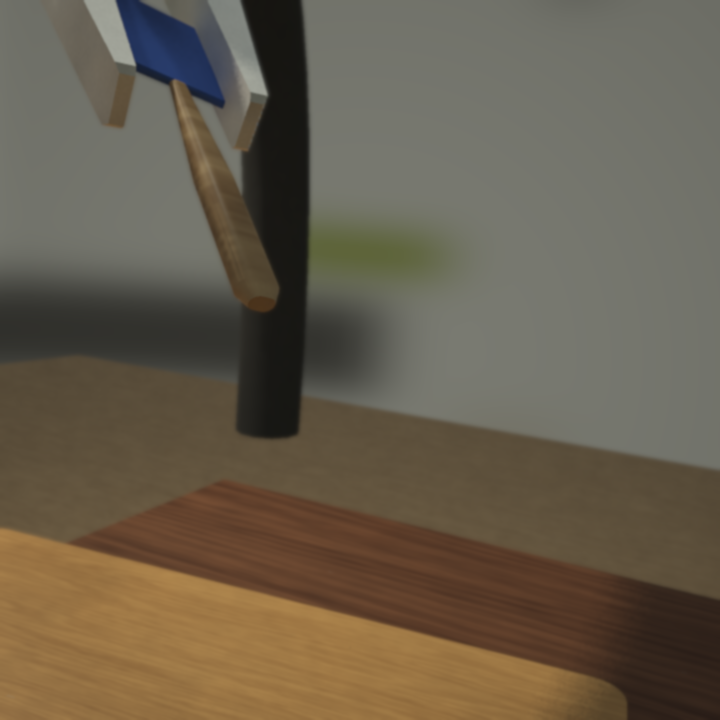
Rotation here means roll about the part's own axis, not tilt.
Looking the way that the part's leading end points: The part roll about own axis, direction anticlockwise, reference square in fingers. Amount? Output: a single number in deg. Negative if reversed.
13
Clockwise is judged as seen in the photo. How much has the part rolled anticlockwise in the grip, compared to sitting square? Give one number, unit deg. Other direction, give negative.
-13
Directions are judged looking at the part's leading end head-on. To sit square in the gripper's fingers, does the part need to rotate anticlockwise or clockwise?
Anticlockwise
